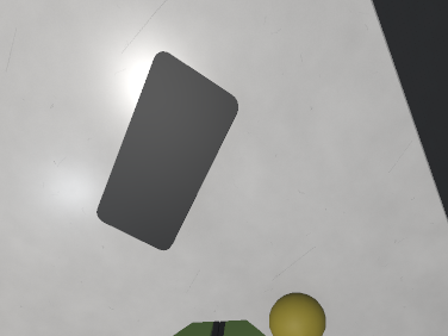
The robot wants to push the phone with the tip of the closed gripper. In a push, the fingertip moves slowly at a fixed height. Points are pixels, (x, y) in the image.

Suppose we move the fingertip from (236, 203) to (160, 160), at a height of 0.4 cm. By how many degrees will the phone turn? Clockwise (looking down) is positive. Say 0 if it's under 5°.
0
